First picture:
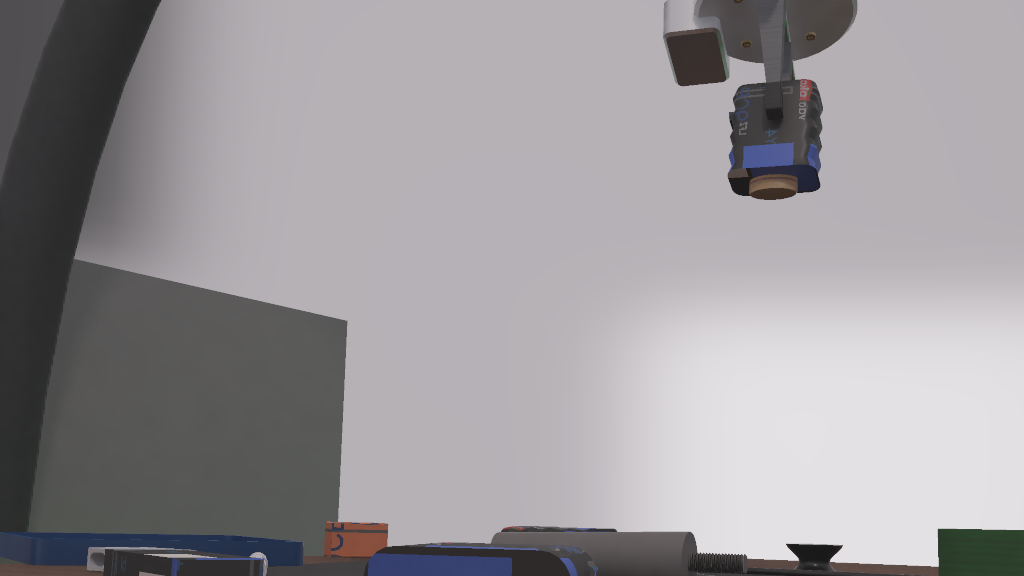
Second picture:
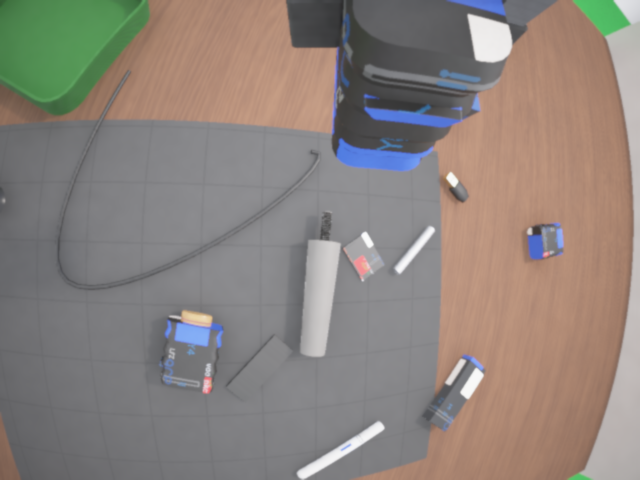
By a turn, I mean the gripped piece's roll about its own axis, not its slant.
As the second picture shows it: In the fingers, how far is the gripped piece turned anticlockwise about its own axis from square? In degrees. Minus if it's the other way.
-4
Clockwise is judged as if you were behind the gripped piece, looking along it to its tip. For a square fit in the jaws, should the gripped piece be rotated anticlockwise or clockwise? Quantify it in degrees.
4 degrees anticlockwise
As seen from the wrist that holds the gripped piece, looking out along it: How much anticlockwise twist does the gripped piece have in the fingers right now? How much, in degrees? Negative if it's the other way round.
-4
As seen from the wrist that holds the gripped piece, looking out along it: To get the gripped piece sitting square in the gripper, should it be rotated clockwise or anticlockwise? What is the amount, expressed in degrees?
4 degrees anticlockwise
